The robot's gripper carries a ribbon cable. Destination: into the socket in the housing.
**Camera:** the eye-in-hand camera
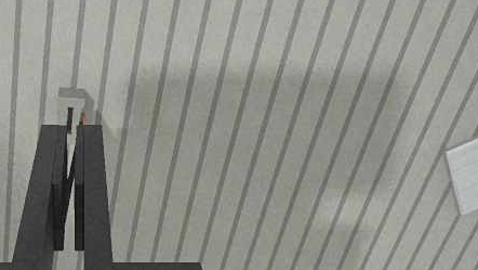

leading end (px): [82, 120]
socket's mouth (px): [69, 121]
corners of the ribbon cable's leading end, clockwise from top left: [82, 107], [85, 107], [82, 132], [79, 132]
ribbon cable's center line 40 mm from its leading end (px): [67, 195]
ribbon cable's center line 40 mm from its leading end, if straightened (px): [88, 197]
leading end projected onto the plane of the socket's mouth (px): [82, 116]

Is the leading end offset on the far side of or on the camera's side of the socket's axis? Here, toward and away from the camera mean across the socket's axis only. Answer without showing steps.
camera's side

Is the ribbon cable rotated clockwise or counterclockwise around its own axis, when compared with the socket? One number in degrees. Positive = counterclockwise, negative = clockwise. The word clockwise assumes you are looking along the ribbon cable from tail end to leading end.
-1

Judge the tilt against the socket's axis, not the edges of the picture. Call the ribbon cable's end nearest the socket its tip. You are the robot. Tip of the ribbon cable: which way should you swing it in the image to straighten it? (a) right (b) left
b

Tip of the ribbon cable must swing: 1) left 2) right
1

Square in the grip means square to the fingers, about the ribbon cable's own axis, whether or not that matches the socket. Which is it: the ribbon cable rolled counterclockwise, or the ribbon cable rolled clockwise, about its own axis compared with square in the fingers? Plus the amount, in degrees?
clockwise, 6°
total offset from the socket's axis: 3.8 mm
